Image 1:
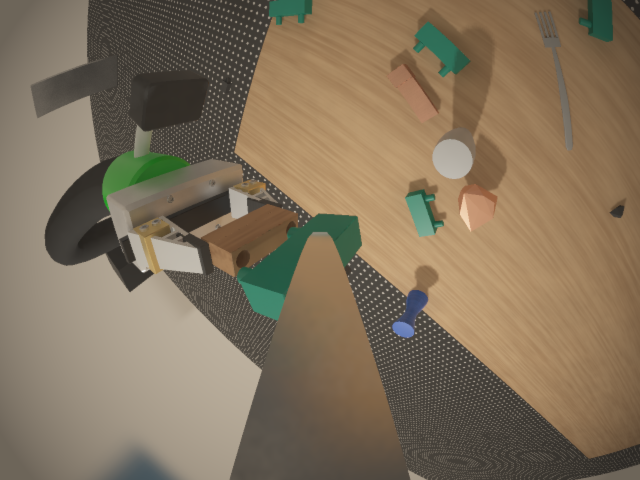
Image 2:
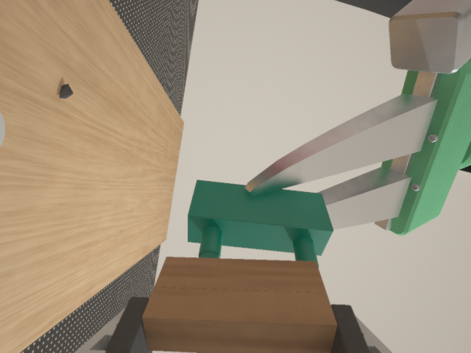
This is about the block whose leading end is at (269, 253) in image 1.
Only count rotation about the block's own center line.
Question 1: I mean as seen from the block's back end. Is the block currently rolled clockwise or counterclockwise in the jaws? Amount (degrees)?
counterclockwise, 6°
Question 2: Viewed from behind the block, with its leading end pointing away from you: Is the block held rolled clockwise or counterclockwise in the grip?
counterclockwise
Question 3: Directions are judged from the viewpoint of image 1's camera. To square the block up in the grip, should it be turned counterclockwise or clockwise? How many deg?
clockwise, 6°
